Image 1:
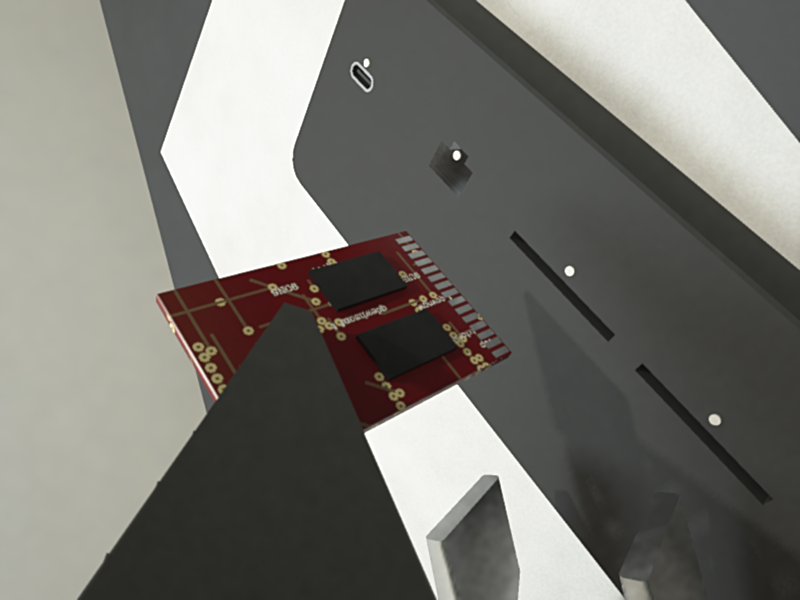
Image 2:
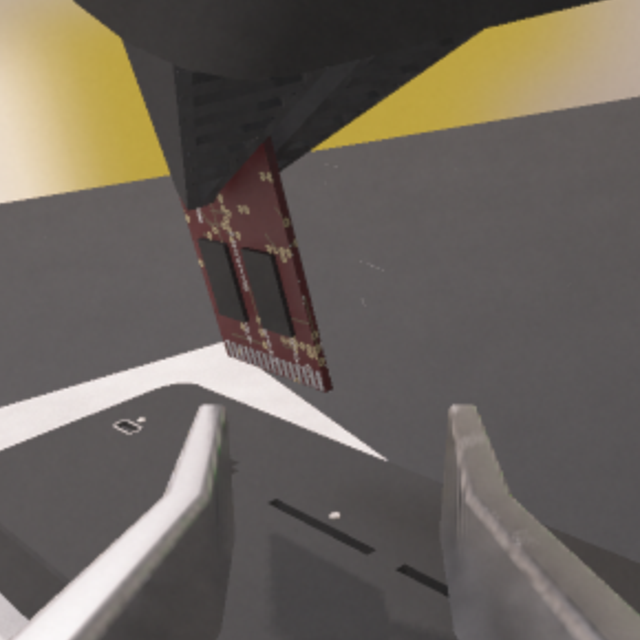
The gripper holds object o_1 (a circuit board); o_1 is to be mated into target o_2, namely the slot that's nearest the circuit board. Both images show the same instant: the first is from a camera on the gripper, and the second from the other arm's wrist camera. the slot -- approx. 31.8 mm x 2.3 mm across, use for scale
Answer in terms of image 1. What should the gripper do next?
Tilt the circuit board's tail end 4 degrees toward the top of the picture and 5 degrees nearer to the camera, pivoting on its tip. Move the circuit board 0.45 cm toward the bottom of the picture and 0.23 cm nearer to the camera. Then push it straight in.
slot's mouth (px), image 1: (559, 283)
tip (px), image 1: (455, 290)
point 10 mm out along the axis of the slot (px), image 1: (534, 291)
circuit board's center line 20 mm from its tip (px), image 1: (369, 322)
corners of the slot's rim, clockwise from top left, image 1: (514, 230), (615, 334), (608, 342), (509, 237)
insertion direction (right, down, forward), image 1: [0.70, -0.20, 0.69]
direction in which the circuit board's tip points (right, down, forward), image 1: [0.73, -0.27, 0.62]
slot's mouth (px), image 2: (318, 525)
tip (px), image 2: (277, 372)
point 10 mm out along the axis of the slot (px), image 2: (310, 479)
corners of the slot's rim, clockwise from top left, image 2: (267, 503), (276, 498), (377, 549), (367, 555)
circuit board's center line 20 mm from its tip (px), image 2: (248, 269)
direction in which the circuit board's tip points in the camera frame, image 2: [0.22, 0.83, 0.52]
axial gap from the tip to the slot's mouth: 3.04 cm
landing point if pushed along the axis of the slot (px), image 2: (304, 516)
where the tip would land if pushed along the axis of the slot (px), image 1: (544, 266)
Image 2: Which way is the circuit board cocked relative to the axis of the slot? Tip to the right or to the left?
right
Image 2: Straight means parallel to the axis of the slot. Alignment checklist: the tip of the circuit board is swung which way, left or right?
right
